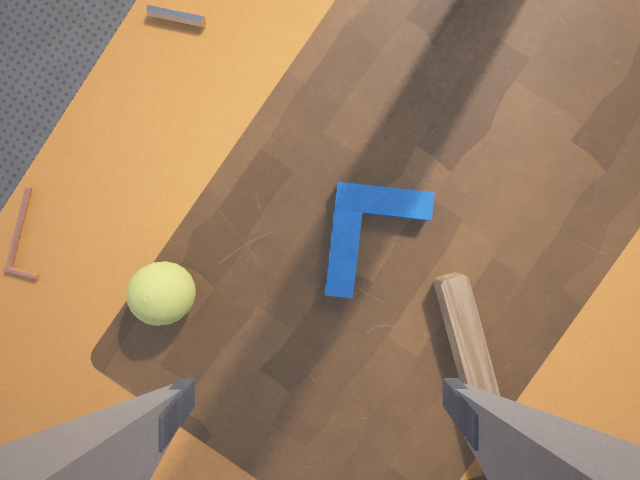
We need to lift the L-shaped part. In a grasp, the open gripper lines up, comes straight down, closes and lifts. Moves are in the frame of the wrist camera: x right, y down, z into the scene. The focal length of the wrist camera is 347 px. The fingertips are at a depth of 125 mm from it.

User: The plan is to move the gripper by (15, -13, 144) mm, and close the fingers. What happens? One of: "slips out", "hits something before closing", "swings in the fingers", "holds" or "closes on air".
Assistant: holds
